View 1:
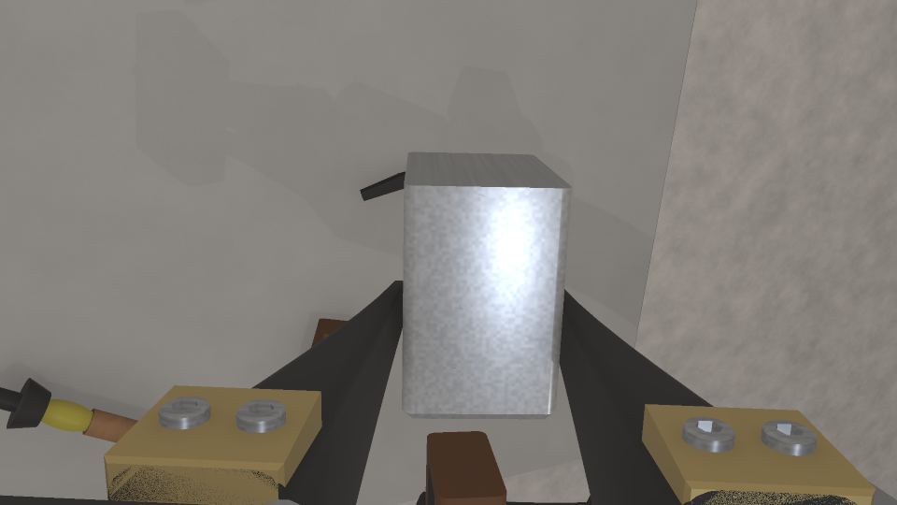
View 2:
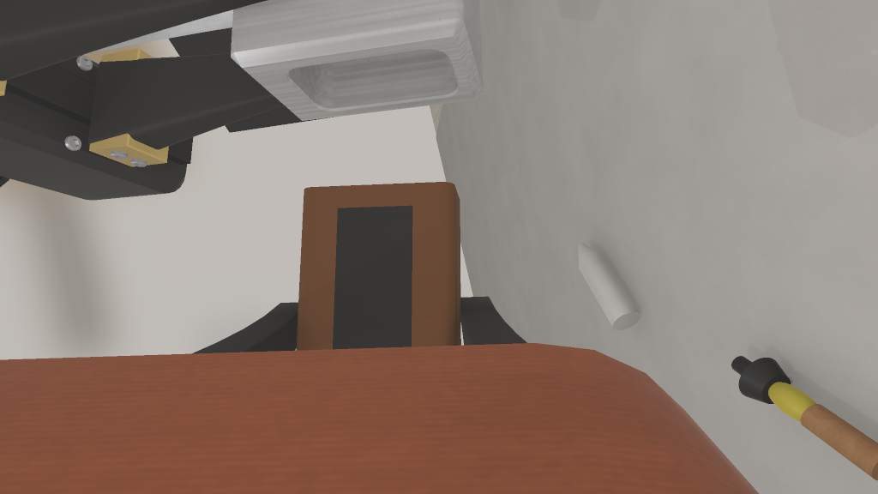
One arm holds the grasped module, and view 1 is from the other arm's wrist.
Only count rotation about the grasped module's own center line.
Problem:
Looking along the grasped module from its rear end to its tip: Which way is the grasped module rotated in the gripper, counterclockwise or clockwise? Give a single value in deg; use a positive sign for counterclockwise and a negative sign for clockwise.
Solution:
7.7
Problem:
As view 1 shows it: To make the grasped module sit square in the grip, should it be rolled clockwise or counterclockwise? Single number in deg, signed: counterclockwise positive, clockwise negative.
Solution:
7.7
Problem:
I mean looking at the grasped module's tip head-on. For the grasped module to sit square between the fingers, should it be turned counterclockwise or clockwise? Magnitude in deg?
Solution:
7.7° counterclockwise
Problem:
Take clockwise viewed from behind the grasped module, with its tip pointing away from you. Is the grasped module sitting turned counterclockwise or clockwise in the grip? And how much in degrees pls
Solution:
7.7° counterclockwise
